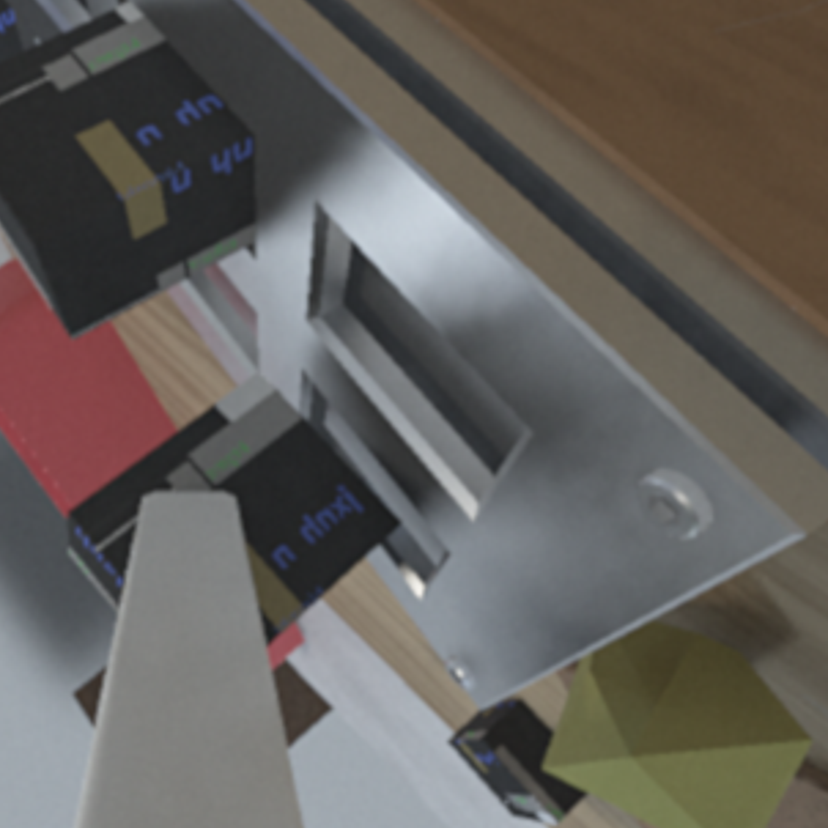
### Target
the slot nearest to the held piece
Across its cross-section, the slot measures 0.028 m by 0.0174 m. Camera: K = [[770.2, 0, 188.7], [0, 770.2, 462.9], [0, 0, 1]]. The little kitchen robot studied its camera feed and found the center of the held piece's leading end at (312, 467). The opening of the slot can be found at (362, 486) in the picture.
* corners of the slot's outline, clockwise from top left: (306, 378), (443, 549), (417, 590), (301, 438)
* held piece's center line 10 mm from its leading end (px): (261, 510)
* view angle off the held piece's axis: 63°
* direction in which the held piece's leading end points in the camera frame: [0.75, -0.57, 0.35]
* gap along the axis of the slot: 3.6 mm
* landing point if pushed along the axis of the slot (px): (333, 454)
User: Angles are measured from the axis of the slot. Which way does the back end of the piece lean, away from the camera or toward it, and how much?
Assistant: Toward the camera, 11 degrees.
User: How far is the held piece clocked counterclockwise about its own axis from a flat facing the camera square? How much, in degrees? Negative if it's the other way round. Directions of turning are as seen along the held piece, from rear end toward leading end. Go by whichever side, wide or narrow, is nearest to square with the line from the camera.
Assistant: 6
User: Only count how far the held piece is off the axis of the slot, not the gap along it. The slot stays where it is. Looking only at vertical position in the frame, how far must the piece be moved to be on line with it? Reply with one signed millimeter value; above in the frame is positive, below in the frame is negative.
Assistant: -5.7 mm
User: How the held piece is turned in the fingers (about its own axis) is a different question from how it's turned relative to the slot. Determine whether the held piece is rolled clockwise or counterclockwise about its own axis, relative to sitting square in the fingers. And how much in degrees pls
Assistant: clockwise, 10°
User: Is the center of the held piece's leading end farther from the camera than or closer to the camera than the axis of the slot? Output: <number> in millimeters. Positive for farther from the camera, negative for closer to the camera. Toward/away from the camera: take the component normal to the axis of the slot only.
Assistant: 3.2
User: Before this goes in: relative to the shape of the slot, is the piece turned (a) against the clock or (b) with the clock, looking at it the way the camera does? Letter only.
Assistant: b
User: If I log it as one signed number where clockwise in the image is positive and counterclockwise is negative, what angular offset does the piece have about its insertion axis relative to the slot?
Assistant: 10°
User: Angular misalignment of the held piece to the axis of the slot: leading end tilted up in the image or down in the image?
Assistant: up
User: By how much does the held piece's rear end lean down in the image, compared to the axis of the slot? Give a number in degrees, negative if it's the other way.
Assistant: 8
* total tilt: 14°
